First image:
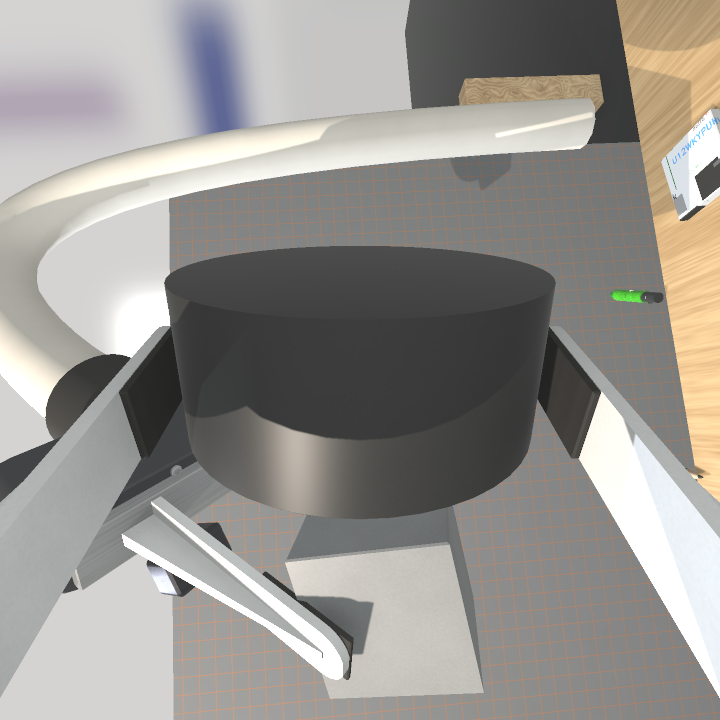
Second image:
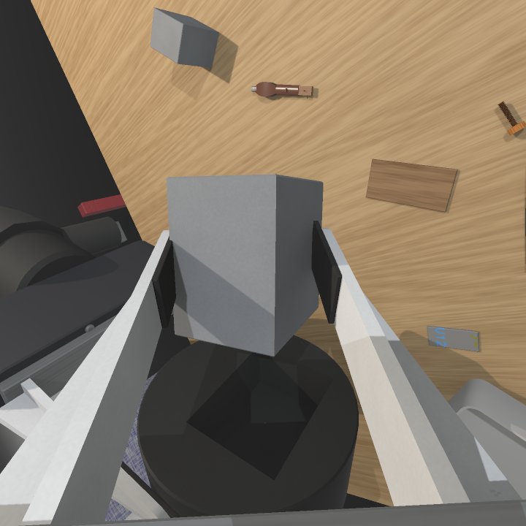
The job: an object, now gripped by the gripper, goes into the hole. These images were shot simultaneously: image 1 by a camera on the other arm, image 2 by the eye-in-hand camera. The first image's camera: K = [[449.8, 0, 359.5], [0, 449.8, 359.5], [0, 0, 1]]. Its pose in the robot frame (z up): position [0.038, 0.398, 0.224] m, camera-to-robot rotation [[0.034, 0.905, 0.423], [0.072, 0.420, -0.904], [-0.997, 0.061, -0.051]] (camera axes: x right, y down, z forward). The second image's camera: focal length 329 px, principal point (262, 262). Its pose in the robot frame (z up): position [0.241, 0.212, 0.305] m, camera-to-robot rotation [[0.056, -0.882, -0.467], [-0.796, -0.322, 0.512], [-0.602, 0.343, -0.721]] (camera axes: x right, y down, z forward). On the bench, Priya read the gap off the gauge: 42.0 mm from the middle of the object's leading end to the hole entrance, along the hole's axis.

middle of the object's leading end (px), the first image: (372, 513)
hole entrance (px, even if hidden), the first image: (367, 398)
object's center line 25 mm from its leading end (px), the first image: (388, 572)
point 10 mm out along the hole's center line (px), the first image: (367, 425)
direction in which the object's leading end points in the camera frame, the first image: [-0.24, -0.94, -0.22]
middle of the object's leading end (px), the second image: (254, 320)
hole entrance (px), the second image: (264, 398)
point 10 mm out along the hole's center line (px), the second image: (264, 383)
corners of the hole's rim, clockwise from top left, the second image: (258, 345), (334, 378), (274, 480), (185, 422)
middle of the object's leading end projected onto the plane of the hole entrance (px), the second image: (257, 390)
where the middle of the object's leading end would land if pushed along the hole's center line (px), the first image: (373, 406)

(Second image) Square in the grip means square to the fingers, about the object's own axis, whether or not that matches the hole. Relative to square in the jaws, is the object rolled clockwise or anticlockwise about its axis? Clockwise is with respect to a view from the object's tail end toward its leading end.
clockwise

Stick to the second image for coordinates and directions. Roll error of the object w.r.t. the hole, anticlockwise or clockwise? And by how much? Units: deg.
8 degrees anticlockwise

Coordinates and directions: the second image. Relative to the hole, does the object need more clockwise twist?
Yes.

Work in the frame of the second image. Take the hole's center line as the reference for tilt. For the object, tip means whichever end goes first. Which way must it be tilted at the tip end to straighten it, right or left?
right

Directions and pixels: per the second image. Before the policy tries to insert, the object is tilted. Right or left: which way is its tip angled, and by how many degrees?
Left, 2 degrees

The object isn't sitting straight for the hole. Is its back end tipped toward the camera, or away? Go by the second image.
Away

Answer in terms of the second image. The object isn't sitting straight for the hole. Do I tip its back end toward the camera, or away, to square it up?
Toward

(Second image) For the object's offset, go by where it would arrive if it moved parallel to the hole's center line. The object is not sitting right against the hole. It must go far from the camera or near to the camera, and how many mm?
Near to the camera, by 4.8 mm.

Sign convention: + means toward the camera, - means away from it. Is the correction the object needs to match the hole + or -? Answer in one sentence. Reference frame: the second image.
The correction is +.

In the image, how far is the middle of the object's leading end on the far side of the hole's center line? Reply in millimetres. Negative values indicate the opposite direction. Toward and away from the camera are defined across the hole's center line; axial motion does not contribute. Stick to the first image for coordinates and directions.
-5.7

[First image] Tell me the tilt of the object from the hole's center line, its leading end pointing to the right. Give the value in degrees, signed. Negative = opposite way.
-14

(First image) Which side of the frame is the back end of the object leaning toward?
Right

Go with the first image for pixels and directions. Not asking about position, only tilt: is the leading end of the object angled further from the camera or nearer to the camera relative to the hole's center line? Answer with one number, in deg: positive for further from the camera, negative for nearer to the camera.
8

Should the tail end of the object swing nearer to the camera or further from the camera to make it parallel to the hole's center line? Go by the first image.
further
